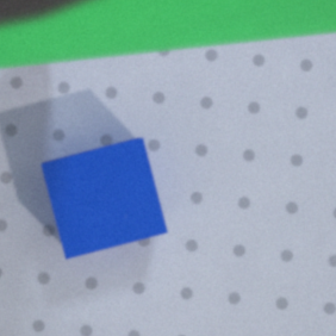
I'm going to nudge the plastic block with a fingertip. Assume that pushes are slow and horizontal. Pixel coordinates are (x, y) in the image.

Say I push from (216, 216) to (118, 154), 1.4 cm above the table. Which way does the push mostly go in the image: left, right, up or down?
left

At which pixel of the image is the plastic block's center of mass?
(102, 195)

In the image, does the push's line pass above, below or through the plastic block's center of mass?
Above it

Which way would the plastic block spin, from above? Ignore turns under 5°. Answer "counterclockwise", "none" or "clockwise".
counterclockwise
